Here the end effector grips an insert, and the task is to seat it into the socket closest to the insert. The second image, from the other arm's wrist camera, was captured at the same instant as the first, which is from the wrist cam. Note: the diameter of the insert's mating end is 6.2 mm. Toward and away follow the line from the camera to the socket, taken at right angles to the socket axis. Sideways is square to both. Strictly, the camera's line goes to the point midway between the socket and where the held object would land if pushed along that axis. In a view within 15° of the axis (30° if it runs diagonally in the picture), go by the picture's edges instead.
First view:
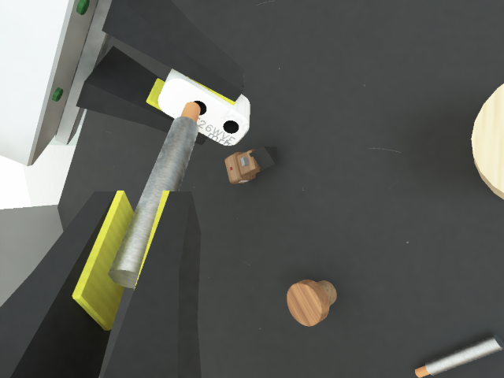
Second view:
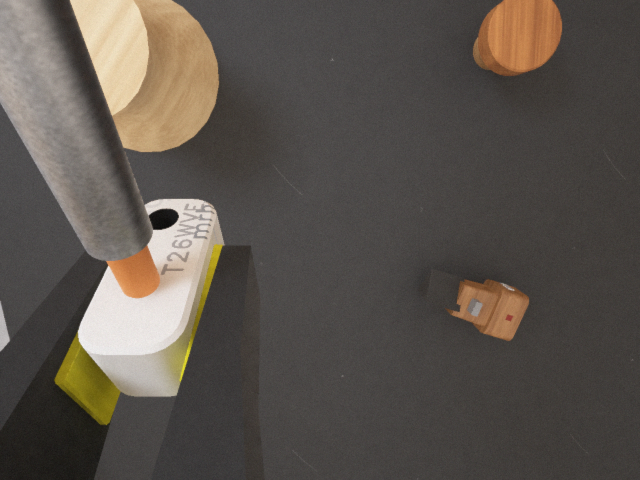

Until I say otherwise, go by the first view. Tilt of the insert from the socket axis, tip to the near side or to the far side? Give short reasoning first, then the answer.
Tip at (192, 108)
50 mm back along its center line: (154, 210)
If it were straight, that would be at (165, 207)
The difference has a component of 5.3 px to the far side
At about 2.25 px/mm, that's 5.3 / 2.25 = 2.4 mm
Its tail end leans asin(2.4 / 50) = 3° that way, so its tip points to the near side
Final answer: near side
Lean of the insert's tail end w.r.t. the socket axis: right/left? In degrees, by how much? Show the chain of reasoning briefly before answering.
Tip at (192, 108)
50 mm back along its center line: (154, 210)
If it were straight, that would be at (165, 207)
The difference has a component of 10.4 px left
At about 3.76 px/mm, that's 10.4 / 3.76 = 2.8 mm
Its tail end leans asin(2.8 / 50) = 3° that way, so its tip points right
Final answer: 3° left
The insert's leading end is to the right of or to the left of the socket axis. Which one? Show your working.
Tip at (192, 108), socket at (198, 108)
Gap along the axis ≈ 0.4 mm
Pushed straight in, it lands at (192, 107)
Its miss has a component of 5.4 px left
Scale that way ≈ 2.67 px/mm
Offset = 5.4 / 2.67 = 2.0 mm
Final answer: left
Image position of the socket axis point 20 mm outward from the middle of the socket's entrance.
(190, 139)
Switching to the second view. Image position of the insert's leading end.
(141, 283)
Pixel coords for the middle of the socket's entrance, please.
(138, 277)
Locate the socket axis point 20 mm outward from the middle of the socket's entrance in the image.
(91, 185)
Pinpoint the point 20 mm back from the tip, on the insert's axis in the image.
(100, 195)
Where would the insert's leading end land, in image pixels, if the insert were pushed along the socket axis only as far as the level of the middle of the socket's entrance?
(142, 285)
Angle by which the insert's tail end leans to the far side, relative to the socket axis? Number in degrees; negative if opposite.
-4
